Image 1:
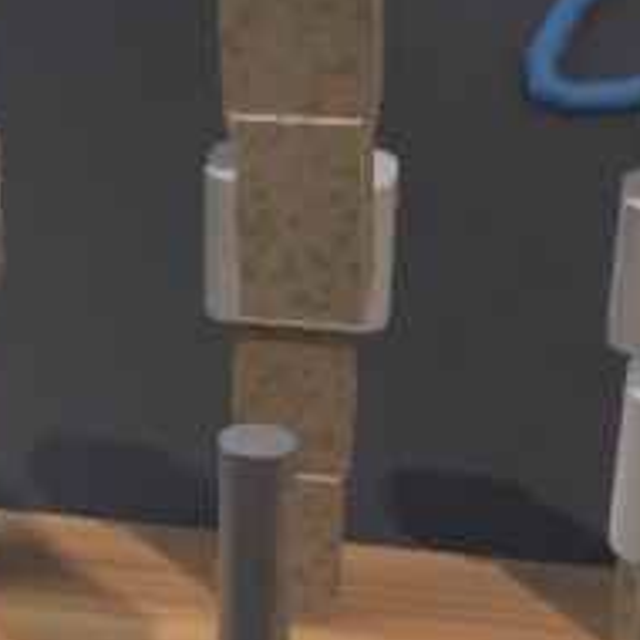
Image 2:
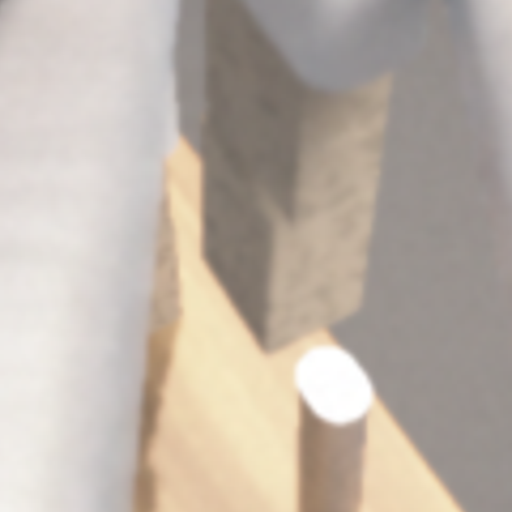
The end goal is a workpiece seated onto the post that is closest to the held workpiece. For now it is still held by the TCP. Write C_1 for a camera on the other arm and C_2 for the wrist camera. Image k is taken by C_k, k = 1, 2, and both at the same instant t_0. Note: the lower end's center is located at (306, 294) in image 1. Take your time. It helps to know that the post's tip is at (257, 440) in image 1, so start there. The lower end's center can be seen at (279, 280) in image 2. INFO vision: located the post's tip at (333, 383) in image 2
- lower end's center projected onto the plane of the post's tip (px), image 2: (279, 367)
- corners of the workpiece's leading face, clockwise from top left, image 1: (253, 263), (374, 271), (362, 325), (237, 317)
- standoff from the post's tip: 16.0 mm
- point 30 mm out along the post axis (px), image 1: (262, 185)
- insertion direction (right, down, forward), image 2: [0.01, 0.69, 0.73]

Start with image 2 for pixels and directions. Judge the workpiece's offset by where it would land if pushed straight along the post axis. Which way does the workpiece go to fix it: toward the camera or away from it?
Toward the camera, 1.6 mm.

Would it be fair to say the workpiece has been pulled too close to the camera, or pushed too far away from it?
pushed
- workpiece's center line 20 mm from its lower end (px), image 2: (287, 158)

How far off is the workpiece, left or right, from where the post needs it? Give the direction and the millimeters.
5.4 mm left
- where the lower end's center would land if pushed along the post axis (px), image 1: (302, 425)
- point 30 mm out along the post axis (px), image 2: (340, 211)
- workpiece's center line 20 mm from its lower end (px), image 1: (303, 118)

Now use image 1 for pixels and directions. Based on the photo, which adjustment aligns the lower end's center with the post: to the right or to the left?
left

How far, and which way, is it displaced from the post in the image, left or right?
4.7 mm right

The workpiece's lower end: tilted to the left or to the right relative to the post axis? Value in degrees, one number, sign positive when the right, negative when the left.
2

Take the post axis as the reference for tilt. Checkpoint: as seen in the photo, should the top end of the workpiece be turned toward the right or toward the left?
right
